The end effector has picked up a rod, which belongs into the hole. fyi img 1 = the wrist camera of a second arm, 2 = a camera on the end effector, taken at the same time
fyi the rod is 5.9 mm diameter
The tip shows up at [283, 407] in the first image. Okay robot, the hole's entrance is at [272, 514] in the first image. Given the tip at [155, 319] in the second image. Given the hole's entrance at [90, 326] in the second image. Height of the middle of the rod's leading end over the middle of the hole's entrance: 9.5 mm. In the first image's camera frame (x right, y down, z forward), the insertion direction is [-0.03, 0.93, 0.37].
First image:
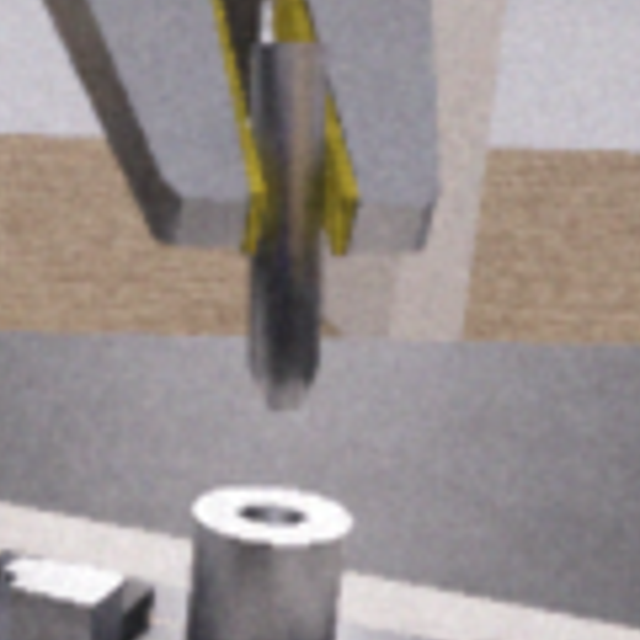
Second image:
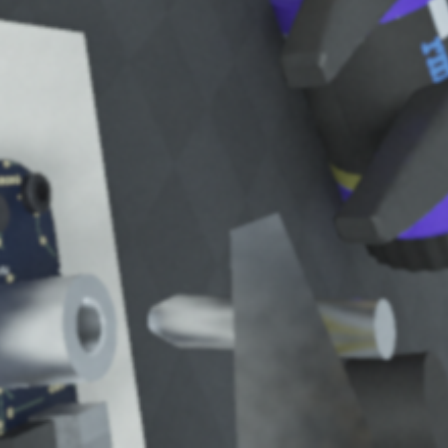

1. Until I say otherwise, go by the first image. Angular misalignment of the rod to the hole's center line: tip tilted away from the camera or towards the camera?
Towards
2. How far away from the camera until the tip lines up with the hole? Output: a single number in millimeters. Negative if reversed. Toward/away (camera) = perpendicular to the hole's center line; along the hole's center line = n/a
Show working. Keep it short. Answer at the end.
The first image: tip at [283, 407], hole at [272, 514]
The second image: tip at [155, 319], hole at [90, 326]
Let g be the gap along the axis, d the offset away from the first image's camera, and s the offset to the right in the first image
s ≈ 0.0 mm
In the first image it looks 9.0 mm out along the axis: 0.95 g + 0.32 d = 9.0
In the second image it looks 8.0 mm out along the axis: 0.84 g - 0.5 d - 0.21 s = 8.0
Solving: g = 9.5 mm, d = -0.1 mm
Answer: 0.1
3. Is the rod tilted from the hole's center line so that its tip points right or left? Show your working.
Tip at [283, 407]
20 mm back along its center line: [287, 162]
If it were straight, that would be at [308, 165]
The difference has a component of 21.2 px left
At about 12.65 px/mm, that's 21.2 / 12.65 = 1.7 mm
Its tail end leans asin(1.7 / 20) = 5° that way, so its tip points right
Answer: Right
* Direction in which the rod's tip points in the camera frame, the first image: [0.03, 0.97, 0.26]
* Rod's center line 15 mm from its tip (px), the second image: [264, 323]
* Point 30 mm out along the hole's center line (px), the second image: [310, 302]
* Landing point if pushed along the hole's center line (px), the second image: [91, 326]
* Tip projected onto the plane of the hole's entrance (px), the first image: [271, 514]
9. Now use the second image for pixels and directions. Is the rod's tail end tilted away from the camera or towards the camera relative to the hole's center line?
Towards
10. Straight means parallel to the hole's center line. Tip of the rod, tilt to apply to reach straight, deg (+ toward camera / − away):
3°
